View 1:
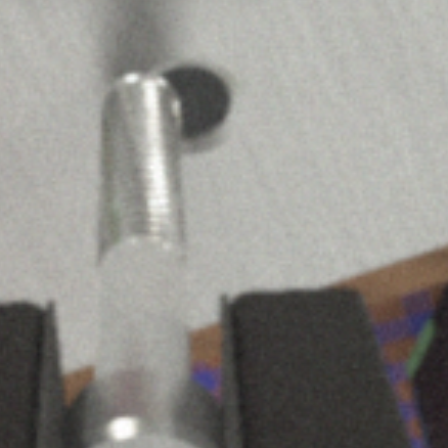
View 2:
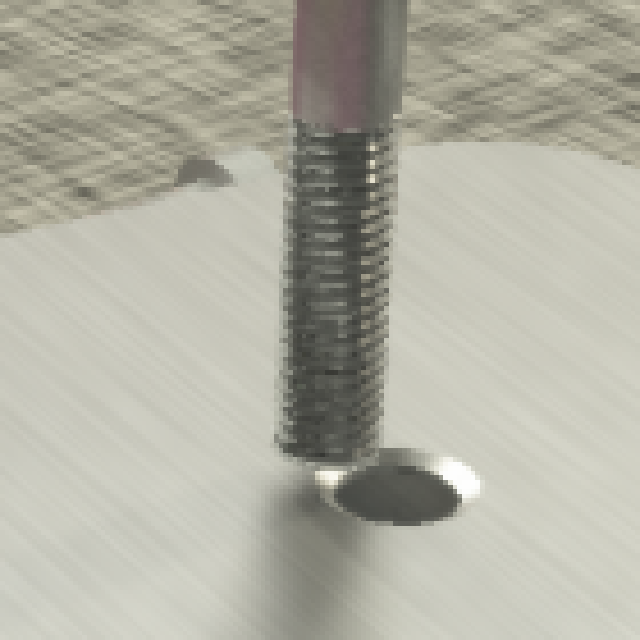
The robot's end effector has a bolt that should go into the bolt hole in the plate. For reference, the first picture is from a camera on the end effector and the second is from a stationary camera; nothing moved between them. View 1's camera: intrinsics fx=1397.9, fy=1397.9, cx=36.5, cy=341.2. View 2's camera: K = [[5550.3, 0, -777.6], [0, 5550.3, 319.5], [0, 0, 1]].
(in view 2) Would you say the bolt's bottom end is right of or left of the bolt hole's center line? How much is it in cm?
0.52 cm left

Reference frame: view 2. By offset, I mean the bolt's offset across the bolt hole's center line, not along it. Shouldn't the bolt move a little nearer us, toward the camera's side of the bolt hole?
Yes

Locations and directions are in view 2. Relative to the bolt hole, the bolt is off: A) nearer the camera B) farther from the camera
B

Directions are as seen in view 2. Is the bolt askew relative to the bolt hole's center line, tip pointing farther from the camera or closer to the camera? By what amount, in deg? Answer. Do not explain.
0°
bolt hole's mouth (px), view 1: (187, 107)
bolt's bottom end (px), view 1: (139, 106)
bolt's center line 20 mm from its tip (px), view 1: (141, 226)
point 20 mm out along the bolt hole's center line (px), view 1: (194, 226)
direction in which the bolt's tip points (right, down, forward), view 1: [0.05, -0.67, 0.74]
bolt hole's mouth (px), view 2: (397, 485)
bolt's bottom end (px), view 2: (325, 447)
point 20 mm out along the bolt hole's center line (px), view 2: (413, 234)
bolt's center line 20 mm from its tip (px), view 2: (340, 196)
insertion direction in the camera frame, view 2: [0.04, 0.89, 0.45]
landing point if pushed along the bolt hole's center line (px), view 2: (324, 475)
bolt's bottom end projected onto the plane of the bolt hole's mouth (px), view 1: (139, 94)
